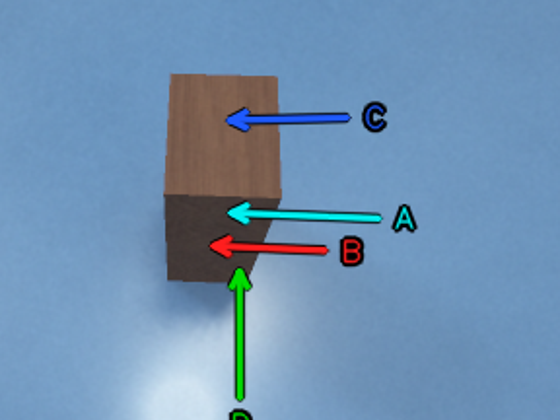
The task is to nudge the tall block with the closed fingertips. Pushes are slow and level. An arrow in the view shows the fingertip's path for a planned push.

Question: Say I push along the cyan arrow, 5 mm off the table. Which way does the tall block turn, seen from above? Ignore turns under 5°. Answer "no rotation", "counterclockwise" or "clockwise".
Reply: counterclockwise

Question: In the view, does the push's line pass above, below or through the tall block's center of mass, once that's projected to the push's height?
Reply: Above it

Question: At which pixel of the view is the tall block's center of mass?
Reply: (213, 194)
